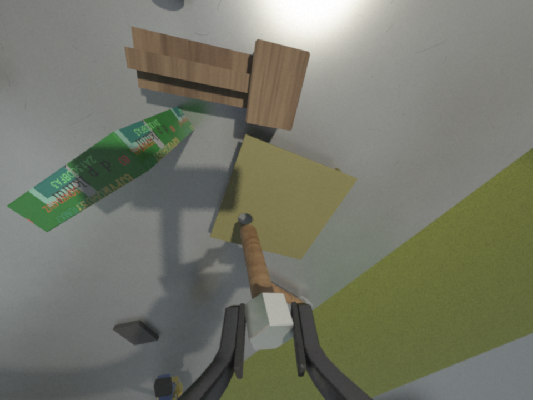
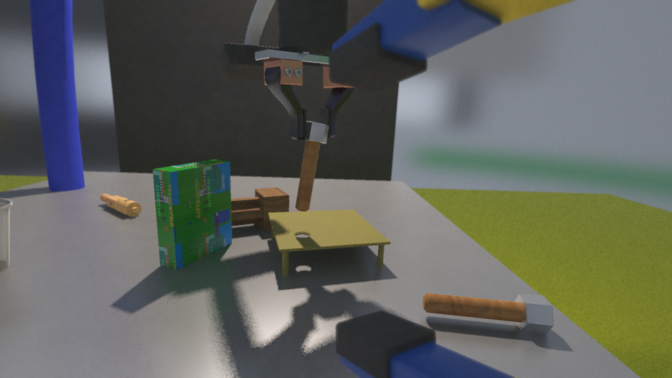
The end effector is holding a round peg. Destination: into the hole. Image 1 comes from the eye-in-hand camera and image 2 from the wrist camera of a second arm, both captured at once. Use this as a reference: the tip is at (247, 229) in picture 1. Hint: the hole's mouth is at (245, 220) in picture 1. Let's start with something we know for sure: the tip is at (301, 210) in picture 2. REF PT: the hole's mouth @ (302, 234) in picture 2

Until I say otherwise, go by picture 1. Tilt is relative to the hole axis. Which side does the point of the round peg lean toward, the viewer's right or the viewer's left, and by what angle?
The viewer's left, 10°
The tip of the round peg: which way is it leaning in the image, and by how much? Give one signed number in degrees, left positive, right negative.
10°
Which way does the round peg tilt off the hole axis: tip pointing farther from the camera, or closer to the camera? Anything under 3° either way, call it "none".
none
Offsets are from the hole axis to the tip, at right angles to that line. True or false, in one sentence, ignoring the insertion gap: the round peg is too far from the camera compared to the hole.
False, it is not too far from the camera.
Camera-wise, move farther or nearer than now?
Farther
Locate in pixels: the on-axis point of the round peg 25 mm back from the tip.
(253, 254)
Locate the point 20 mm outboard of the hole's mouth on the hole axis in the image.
(244, 236)
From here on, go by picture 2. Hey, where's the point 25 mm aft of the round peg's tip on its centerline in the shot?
(306, 181)
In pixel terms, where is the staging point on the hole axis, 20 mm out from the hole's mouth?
(303, 211)
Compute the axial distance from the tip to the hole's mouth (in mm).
19.3
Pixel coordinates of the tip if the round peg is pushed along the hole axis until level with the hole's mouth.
(301, 231)
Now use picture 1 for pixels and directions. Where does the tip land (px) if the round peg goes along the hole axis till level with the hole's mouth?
(248, 214)
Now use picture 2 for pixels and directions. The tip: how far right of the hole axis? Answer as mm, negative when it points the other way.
-1.0
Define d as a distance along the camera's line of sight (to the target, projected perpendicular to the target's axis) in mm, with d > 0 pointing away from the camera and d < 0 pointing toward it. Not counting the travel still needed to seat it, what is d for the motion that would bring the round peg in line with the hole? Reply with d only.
-6.6
